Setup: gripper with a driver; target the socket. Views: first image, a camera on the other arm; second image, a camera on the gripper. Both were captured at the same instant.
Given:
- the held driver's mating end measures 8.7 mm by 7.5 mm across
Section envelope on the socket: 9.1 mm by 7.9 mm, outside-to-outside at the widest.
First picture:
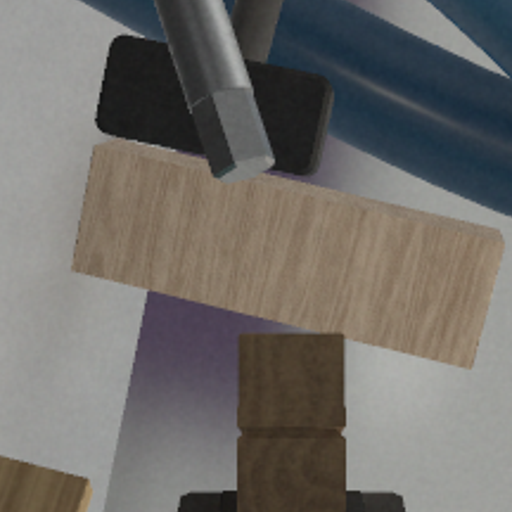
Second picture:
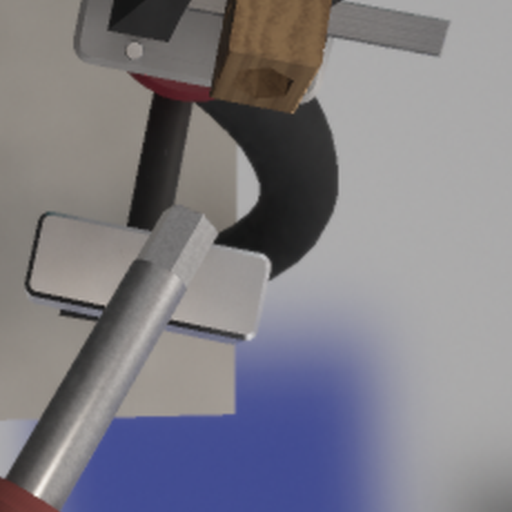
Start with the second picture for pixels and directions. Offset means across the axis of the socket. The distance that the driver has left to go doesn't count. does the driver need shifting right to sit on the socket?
yes

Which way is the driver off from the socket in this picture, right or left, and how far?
Left, 6 mm

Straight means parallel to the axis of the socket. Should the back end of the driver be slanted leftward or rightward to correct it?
It should be slanted rightward.

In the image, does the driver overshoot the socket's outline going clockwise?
Yes.

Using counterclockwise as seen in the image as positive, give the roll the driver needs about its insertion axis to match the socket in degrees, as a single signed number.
15

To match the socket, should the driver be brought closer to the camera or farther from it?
Closer
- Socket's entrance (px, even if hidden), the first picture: (291, 340)
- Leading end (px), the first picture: (245, 172)
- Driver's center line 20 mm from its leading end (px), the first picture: (198, 32)
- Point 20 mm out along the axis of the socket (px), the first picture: (291, 189)
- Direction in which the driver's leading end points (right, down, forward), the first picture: [0.31, 0.93, -0.18]
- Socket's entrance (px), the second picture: (262, 83)
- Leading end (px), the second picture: (192, 219)
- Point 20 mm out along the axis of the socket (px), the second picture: (240, 209)
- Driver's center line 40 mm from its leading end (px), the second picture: (53, 458)
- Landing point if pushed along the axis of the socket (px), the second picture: (216, 90)
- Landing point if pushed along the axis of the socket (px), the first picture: (244, 335)

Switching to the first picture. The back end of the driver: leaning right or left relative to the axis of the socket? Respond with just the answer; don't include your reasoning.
Left

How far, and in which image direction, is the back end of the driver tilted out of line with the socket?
18° to the left

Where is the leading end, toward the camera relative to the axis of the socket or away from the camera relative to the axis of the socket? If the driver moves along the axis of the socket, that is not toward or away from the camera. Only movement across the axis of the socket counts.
Toward

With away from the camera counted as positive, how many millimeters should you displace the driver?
4 mm
